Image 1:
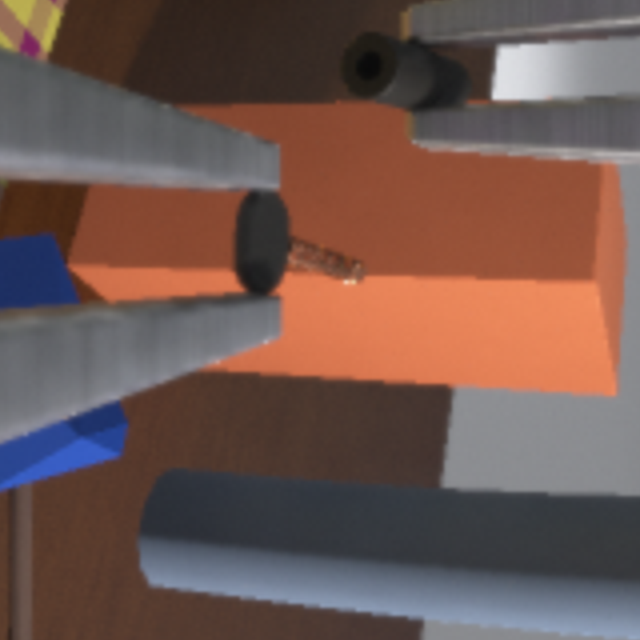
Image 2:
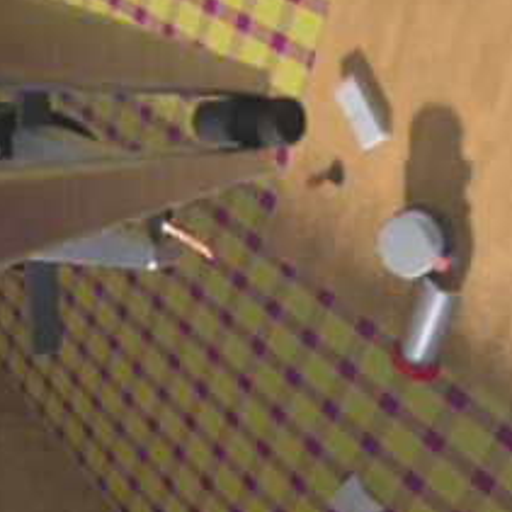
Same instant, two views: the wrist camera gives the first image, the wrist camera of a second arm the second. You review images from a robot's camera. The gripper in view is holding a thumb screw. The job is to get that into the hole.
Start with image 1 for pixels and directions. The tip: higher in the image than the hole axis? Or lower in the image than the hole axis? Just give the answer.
lower
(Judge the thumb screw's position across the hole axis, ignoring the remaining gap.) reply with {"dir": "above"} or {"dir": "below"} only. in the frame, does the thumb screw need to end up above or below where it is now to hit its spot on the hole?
{"dir": "above"}
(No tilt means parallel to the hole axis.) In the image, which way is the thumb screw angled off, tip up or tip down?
Tip down
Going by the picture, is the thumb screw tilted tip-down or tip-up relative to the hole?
tip-down
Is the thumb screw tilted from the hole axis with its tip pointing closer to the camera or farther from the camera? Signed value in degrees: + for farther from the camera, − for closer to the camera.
-2
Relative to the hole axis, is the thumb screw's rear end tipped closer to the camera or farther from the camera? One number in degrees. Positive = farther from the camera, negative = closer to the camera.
+2
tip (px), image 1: (356, 272)
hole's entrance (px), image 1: (369, 65)
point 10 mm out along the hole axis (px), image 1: (338, 56)
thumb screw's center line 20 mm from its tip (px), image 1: (290, 250)
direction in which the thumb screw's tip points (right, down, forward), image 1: [0.47, 0.15, 0.87]
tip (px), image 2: (215, 251)
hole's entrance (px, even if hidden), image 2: (209, 121)
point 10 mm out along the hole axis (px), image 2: (187, 121)
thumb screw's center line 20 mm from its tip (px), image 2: (173, 228)
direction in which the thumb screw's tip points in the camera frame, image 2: [0.70, 0.21, -0.69]
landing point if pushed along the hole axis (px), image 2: (219, 252)
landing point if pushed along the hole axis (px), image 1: (362, 272)
